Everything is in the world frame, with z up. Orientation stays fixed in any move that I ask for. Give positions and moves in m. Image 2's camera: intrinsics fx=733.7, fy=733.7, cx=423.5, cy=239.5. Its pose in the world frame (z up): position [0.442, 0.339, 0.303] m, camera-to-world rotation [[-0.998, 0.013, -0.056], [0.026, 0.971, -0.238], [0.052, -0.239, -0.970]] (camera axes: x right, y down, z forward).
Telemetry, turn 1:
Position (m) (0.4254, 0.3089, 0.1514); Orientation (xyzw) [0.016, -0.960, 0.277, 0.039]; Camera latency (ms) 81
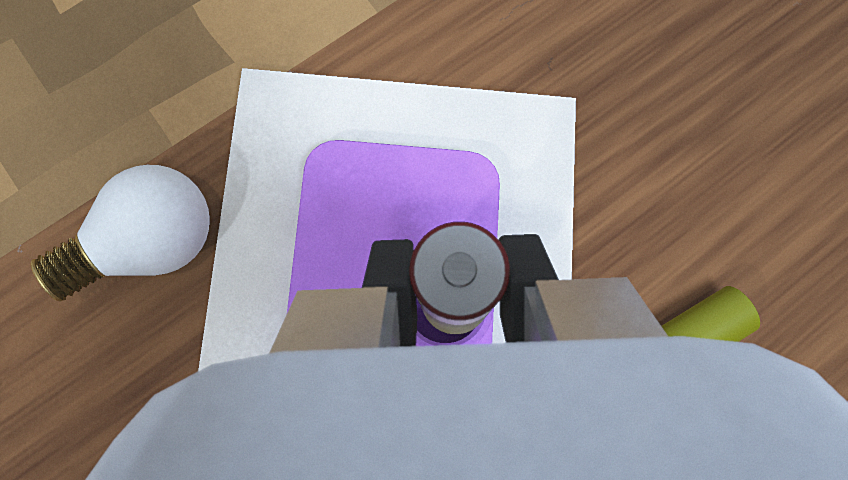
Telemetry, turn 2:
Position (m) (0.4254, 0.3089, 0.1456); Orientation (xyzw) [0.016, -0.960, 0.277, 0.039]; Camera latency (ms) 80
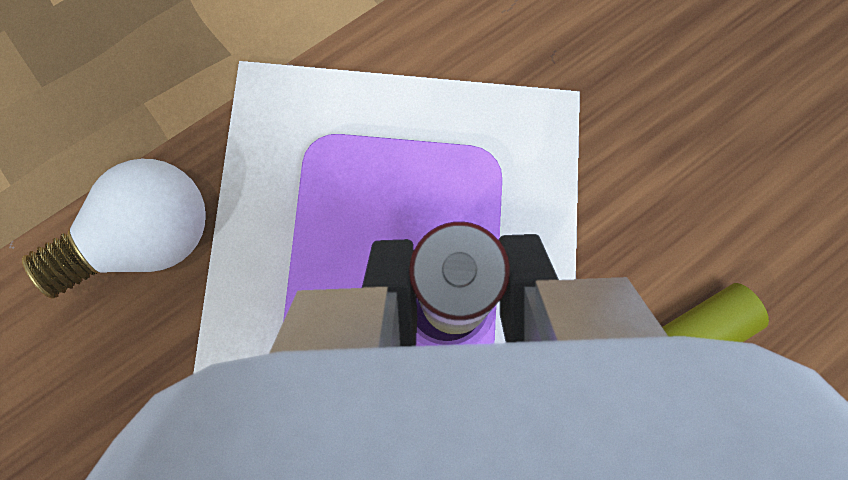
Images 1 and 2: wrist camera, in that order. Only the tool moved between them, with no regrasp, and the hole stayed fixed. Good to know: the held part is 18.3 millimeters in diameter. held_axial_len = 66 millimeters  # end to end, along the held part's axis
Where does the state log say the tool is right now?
(0.4254, 0.3089, 0.1456)

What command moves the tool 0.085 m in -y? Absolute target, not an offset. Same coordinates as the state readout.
(0.4254, 0.2239, 0.1456)

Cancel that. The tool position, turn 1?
(0.4254, 0.3089, 0.1514)
